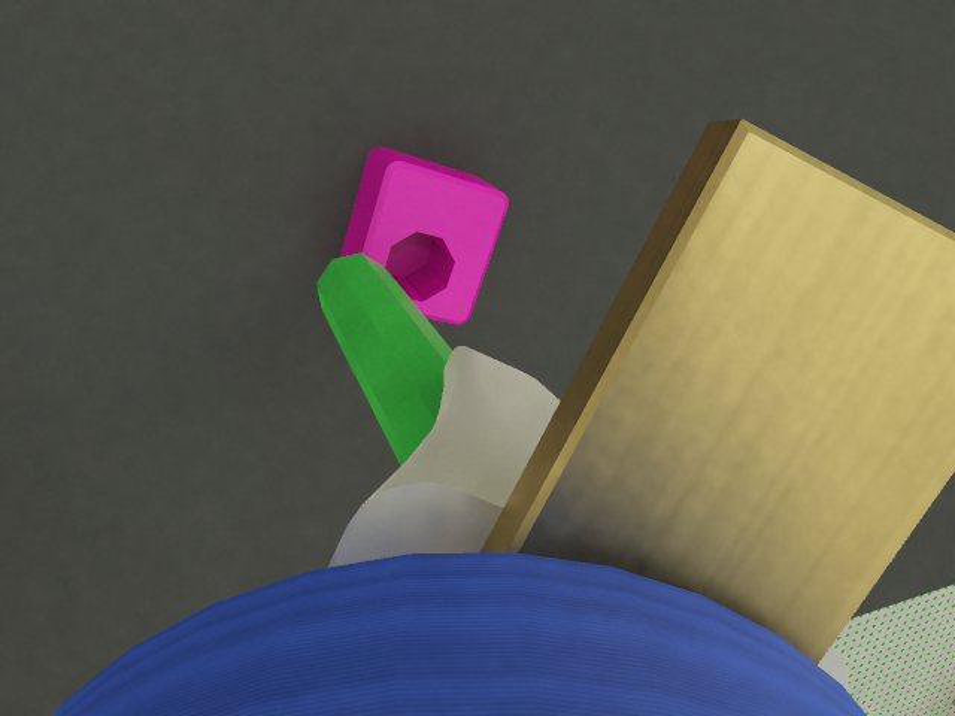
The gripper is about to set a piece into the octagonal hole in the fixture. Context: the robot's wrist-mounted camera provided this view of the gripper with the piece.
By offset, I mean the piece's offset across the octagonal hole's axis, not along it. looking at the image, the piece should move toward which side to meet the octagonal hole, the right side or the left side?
the right side
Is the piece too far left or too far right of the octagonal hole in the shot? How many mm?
Left, 24 mm
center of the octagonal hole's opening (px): [419, 267]
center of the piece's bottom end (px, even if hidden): [352, 287]
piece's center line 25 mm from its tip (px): [372, 317]
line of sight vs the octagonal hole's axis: 23°
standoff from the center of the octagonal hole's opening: 10 mm
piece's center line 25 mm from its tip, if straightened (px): [369, 316]
